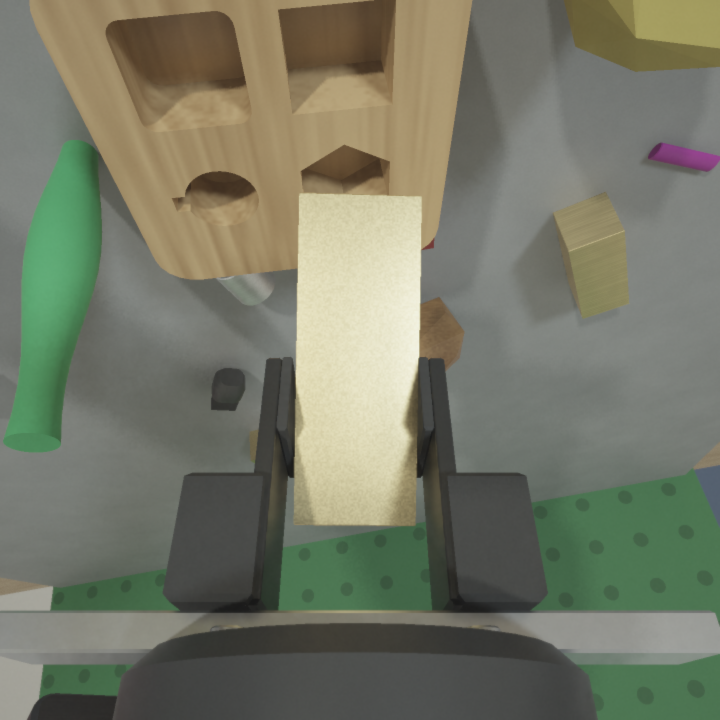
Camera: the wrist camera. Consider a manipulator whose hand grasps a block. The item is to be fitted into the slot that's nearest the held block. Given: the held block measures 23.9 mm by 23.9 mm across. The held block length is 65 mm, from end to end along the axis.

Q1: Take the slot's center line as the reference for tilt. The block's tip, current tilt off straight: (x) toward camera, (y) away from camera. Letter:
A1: x
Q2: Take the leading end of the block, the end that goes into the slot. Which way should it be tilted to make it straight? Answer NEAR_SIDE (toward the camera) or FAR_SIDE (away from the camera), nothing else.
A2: FAR_SIDE
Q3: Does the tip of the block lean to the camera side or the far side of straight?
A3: It leans to the camera side, by 29°.
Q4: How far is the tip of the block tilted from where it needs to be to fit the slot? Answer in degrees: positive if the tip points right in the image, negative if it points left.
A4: +11°
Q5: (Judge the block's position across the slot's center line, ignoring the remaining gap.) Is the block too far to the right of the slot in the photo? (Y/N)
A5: N
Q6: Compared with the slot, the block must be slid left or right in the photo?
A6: Right
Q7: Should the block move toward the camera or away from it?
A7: toward
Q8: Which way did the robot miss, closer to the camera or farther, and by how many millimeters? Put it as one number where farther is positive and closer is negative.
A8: +8.1 mm
